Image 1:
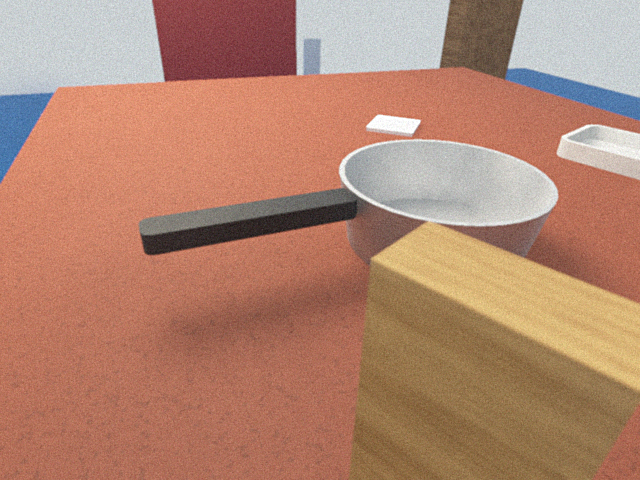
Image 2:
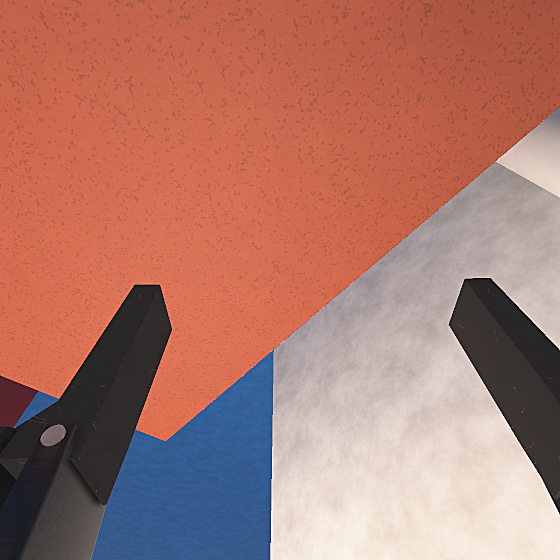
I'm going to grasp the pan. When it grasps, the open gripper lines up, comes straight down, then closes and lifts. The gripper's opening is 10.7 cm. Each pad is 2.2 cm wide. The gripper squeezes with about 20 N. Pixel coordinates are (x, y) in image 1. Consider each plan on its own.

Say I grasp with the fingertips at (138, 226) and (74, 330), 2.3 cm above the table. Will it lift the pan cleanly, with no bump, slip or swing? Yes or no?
No

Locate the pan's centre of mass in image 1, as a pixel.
(426, 217)

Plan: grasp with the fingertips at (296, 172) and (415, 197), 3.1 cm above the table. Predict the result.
It slips out as the fingers close.
